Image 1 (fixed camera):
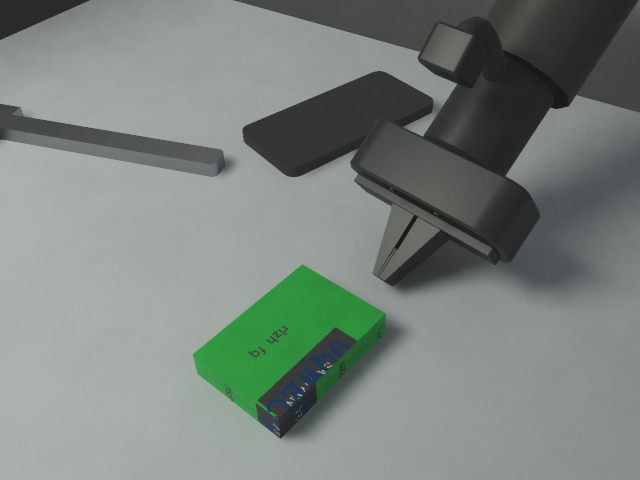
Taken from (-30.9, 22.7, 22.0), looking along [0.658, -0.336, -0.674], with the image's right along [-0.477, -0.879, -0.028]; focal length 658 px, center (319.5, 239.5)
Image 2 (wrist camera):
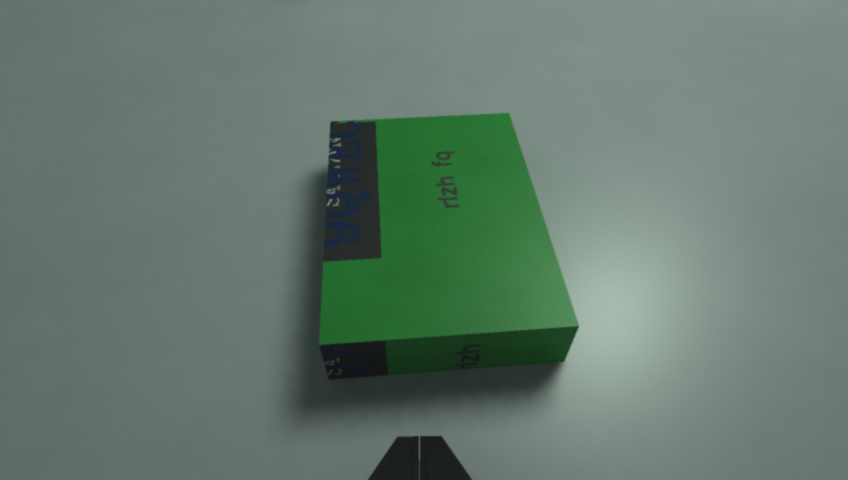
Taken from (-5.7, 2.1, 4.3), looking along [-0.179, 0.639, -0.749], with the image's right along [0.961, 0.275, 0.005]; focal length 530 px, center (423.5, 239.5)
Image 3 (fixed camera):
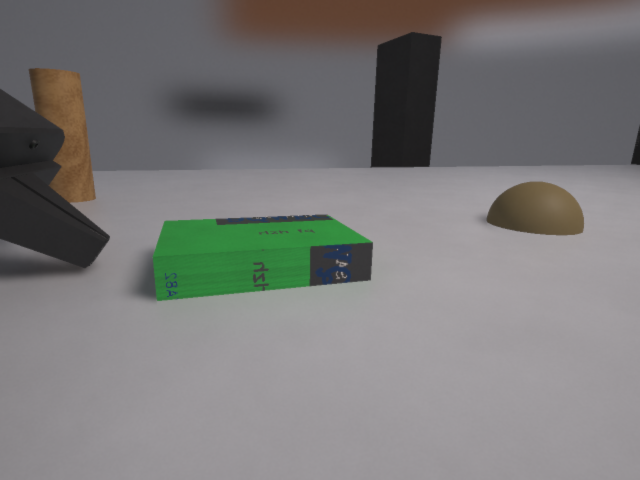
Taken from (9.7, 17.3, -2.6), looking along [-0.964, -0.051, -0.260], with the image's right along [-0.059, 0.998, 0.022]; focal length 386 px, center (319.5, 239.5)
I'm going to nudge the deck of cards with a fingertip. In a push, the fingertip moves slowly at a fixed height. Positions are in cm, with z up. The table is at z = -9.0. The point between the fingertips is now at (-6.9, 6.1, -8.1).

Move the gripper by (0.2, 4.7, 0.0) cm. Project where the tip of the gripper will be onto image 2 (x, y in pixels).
(473, 302)

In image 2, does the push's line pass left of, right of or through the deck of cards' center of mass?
Right of it

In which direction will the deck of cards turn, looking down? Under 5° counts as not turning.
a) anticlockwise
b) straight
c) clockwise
a
